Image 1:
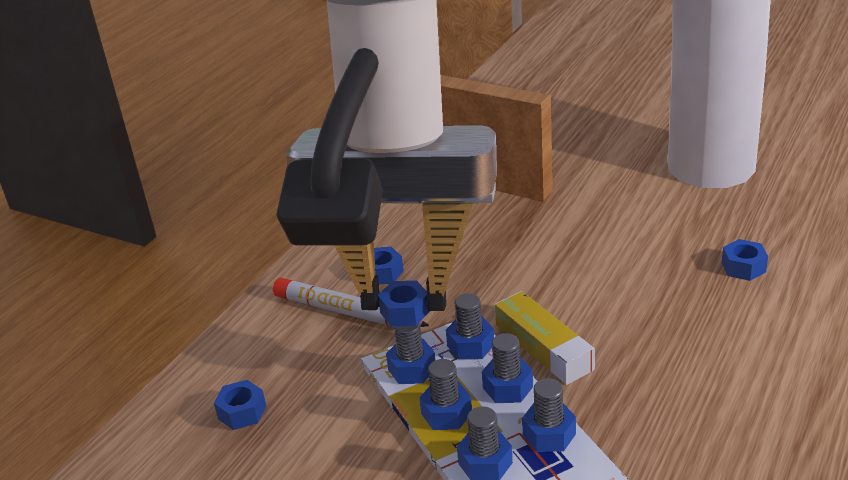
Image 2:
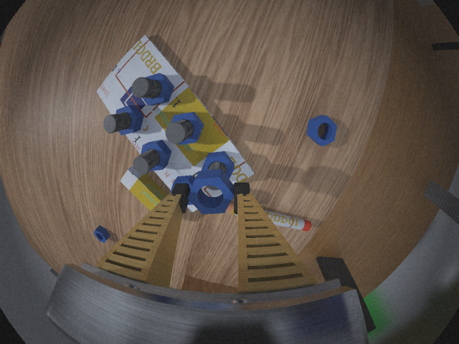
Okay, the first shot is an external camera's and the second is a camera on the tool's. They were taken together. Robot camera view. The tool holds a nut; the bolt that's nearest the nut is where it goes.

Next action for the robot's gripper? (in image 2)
It's lined up and straight, so guide it straight on.
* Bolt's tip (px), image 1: (406, 324)
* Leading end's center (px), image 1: (405, 312)
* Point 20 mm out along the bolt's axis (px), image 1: (403, 297)
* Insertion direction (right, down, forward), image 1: [0.09, 0.82, 0.57]
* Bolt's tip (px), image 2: (214, 181)
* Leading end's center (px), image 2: (212, 187)
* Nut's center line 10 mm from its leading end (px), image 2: (210, 194)
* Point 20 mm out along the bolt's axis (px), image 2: (210, 195)
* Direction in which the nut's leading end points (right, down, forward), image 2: [0.03, -0.38, 0.93]
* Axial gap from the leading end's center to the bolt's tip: 9 mm
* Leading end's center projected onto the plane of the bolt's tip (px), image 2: (214, 181)
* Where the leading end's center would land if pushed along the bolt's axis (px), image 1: (406, 324)
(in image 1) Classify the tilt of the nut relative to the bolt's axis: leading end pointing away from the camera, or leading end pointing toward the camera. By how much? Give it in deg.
0°
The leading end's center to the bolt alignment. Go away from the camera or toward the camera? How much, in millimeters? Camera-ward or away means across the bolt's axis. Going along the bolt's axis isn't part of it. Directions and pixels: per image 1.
0 mm
